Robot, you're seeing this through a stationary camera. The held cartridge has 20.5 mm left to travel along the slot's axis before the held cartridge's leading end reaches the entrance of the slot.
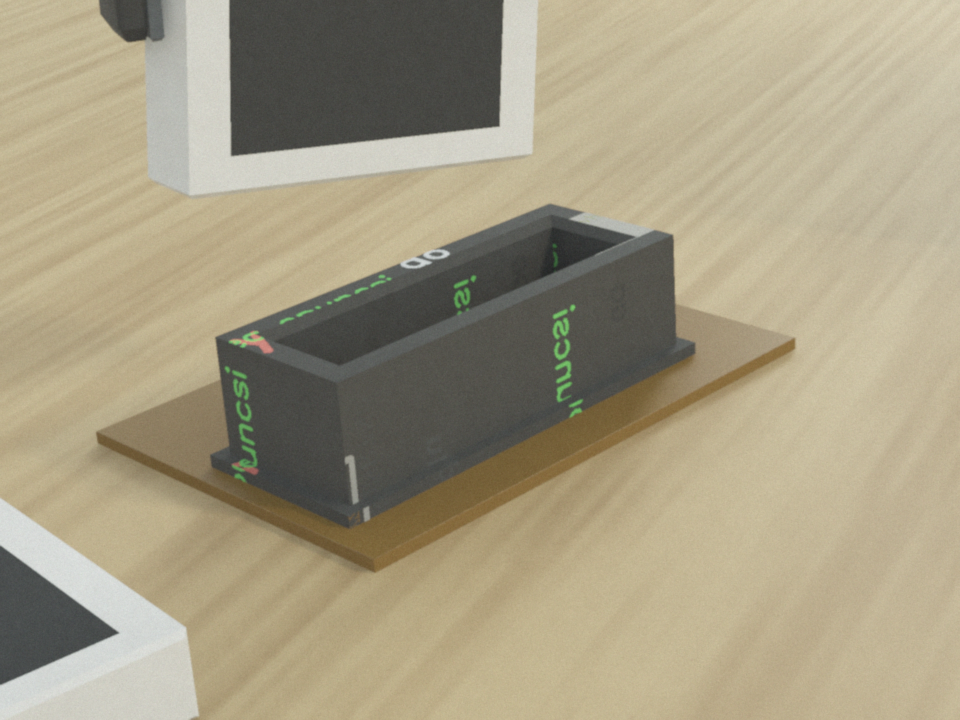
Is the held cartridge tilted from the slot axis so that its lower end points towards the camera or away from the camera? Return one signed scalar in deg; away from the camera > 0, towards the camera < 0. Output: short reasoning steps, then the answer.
If it were straight, the held cartridge would be seen about 73° from end-on
It's seen about 78° from end-on
Its back end leans 78 - 73 = 5° away from the camera, so its lower end points towards the camera
Answer: -5

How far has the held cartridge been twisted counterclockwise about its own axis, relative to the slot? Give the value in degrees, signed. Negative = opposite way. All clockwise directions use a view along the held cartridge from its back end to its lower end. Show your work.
Across its lower end, its midline runs from (174, 191) to (503, 151)
Matched to the slot, that would run from (192, 197) to (483, 146)
So it's rolled about 10° clockwise
Answer: -10

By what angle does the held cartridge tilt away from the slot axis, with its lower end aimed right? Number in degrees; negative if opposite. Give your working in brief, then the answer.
Lower end at (347, 170)
20 mm back along its center line: (349, 18)
If it were straight, that would be at (333, 21)
The difference has a component of 15.5 px right
At about 7.77 px/mm, that's 15.5 / 7.77 = 2.0 mm
Its back end leans asin(2.0 / 20) = 6° that way, so its lower end points left
Answer: -6

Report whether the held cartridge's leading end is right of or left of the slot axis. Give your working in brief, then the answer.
Lower end at (347, 170), slot at (454, 283)
Gap along the axis ≈ 20.5 mm
Pushed straight in, it lands at (361, 313)
Its miss has a component of 95.3 px left
Scale that way ≈ 7.2 px/mm
Offset = 95.3 / 7.2 = 13.2 mm
Answer: left

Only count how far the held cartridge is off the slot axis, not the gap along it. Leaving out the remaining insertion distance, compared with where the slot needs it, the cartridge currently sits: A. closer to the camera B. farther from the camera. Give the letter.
A

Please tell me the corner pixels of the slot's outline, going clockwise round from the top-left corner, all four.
(268, 333), (551, 218), (624, 237), (340, 359)

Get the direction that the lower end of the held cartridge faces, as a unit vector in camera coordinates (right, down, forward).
[-0.03, 0.95, 0.31]

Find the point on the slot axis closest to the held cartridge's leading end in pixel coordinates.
(444, 143)
